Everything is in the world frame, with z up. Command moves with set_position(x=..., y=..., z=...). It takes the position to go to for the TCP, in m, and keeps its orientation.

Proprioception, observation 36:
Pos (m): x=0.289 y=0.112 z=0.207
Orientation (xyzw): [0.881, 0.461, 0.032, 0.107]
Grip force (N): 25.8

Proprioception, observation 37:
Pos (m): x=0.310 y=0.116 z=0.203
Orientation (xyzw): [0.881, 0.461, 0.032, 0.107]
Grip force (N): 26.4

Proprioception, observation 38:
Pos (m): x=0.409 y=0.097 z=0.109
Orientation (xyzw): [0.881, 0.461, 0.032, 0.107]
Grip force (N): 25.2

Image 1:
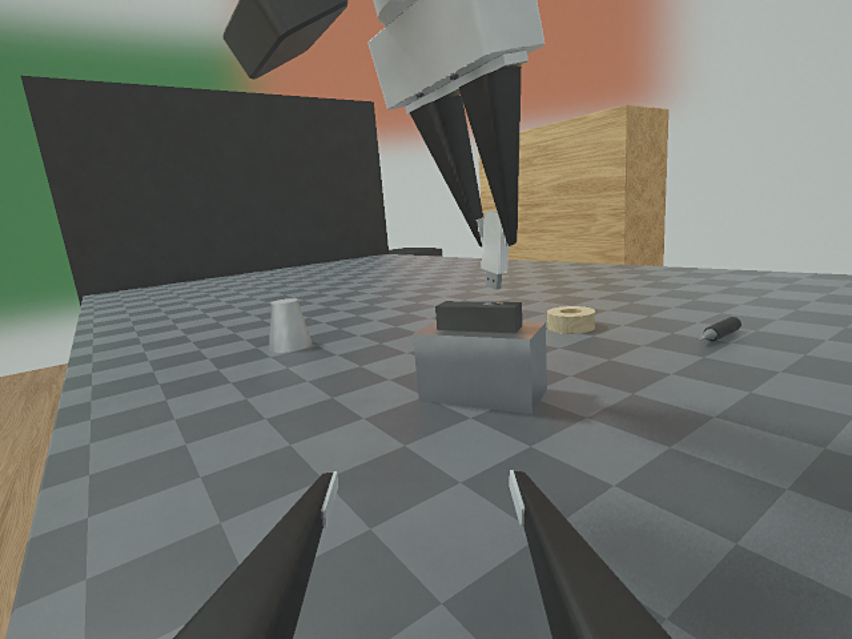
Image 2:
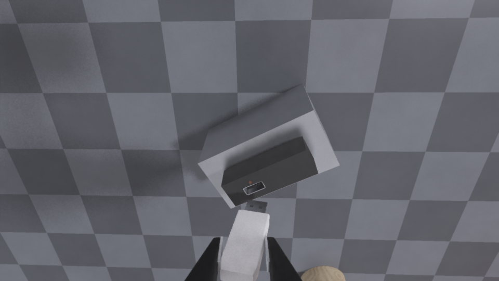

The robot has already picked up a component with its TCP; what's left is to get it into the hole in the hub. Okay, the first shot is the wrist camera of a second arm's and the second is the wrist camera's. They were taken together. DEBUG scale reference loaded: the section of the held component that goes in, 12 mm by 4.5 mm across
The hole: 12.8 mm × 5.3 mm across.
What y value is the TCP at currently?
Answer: 0.097 m
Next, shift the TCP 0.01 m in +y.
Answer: set_position(x=0.409, y=0.107, z=0.109)
